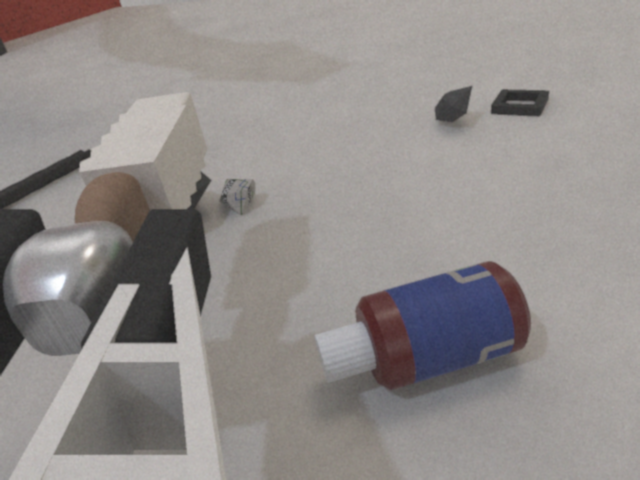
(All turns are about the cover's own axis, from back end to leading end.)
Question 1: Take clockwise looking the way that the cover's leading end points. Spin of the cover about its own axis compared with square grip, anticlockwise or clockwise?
anticlockwise

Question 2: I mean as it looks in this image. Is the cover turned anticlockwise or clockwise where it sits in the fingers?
anticlockwise

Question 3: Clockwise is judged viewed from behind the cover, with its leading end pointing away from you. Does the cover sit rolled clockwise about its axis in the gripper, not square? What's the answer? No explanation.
no

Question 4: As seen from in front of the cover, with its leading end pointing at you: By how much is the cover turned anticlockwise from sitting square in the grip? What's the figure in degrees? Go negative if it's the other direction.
-8
